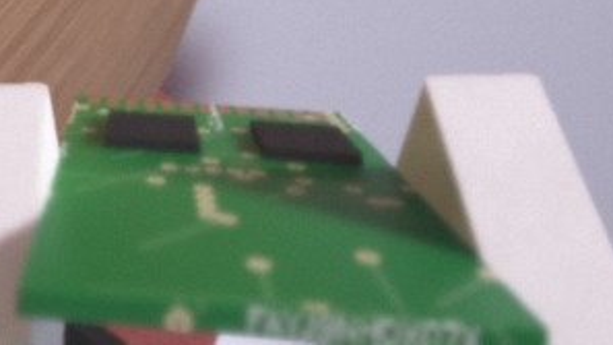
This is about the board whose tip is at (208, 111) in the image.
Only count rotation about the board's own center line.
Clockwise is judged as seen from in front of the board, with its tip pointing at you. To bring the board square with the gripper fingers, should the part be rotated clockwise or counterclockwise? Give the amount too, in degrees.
Clockwise, 5°
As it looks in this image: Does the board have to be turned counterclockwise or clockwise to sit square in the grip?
Counterclockwise
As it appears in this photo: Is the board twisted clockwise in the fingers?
Yes
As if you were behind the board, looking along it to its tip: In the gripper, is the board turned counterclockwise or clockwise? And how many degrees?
Clockwise, 5°
